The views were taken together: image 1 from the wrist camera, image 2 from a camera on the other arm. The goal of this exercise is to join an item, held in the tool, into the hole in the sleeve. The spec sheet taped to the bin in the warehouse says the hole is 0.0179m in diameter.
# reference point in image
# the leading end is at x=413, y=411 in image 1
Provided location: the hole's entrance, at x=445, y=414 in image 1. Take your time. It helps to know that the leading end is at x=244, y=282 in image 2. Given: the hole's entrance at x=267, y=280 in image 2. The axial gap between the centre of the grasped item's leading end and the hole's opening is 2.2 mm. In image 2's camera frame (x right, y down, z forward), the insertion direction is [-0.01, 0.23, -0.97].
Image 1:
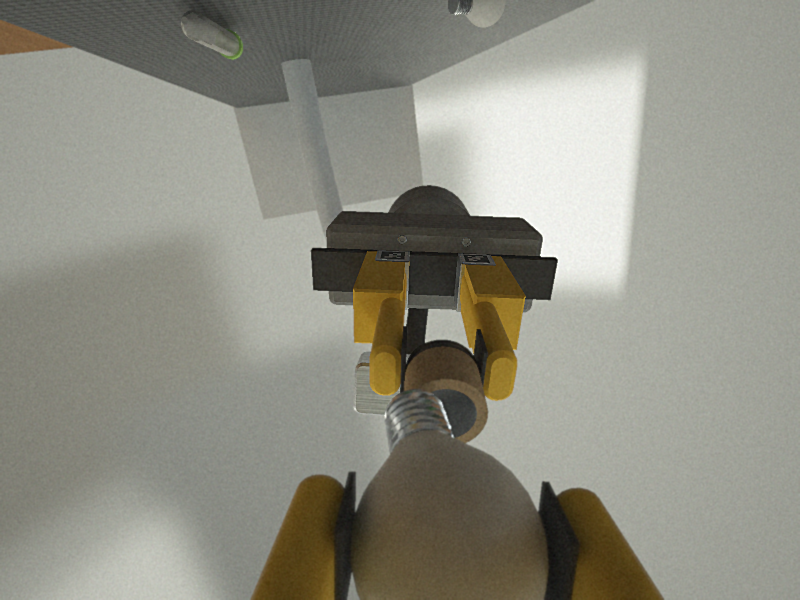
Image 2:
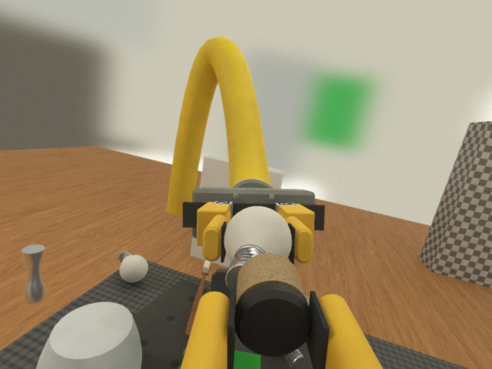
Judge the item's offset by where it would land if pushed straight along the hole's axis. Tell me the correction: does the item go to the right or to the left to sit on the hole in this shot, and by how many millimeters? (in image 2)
To the right, 10 millimeters
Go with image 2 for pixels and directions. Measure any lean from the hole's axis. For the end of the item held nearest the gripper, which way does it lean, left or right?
right
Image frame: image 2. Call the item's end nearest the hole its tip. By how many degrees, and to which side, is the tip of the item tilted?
10° to the left
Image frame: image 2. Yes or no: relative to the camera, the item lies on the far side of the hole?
Yes
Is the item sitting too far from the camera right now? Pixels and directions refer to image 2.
Yes
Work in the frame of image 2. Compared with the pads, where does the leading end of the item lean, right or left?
Left
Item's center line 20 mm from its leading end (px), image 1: x=427, y=467
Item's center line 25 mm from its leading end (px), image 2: x=253, y=252
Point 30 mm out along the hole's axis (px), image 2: x=263, y=246
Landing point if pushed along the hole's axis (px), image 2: x=244, y=285
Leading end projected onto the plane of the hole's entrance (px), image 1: x=413, y=406
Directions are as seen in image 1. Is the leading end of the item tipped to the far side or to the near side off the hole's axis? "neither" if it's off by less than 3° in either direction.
neither
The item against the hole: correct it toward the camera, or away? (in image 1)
away
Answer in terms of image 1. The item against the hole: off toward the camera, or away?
toward the camera
